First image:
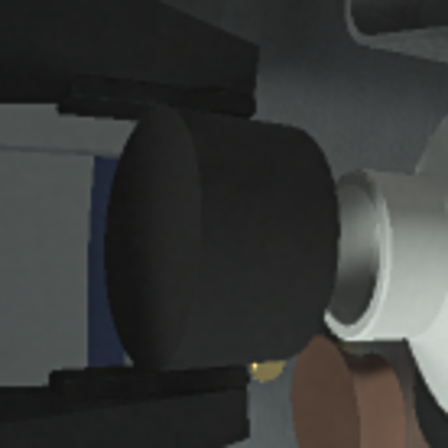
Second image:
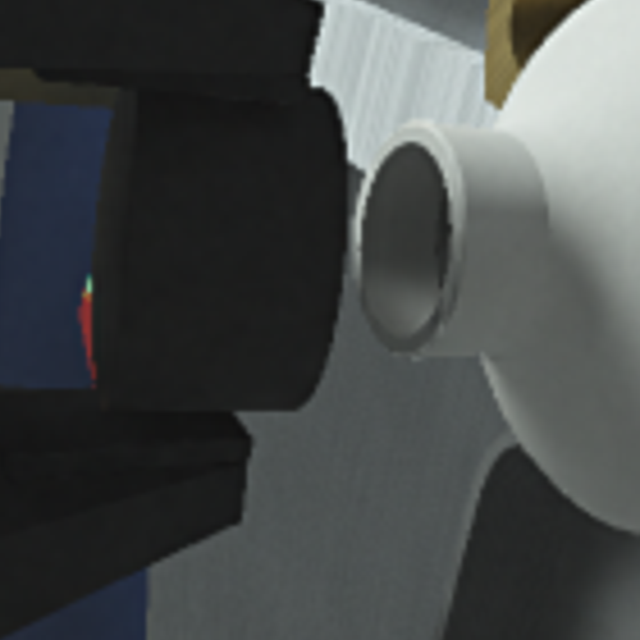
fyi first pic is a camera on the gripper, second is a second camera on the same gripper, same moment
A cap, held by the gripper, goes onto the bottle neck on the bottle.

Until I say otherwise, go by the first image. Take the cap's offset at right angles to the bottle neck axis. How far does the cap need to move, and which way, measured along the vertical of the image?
1.3 mm toward the bottom
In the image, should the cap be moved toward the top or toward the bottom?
Bottom
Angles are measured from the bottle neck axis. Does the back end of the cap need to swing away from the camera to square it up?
Yes
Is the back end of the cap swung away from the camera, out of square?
No
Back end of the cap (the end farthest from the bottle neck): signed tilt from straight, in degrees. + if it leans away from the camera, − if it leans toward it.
-9.1°
